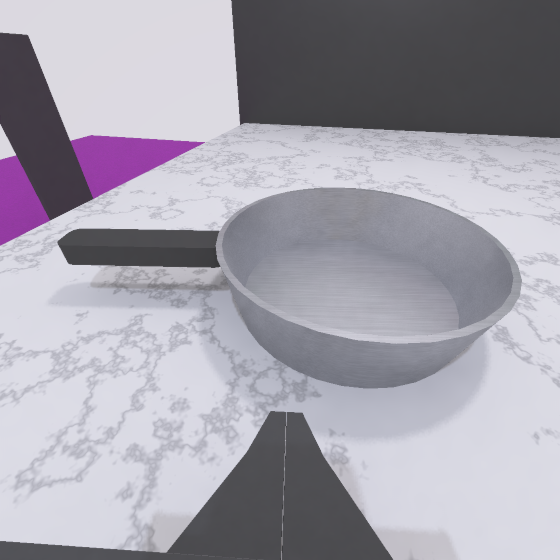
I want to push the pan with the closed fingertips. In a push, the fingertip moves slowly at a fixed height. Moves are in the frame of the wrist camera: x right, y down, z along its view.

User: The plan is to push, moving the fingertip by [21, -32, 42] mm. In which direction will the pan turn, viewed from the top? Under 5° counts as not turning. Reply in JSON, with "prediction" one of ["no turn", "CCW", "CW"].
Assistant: {"prediction": "no turn"}
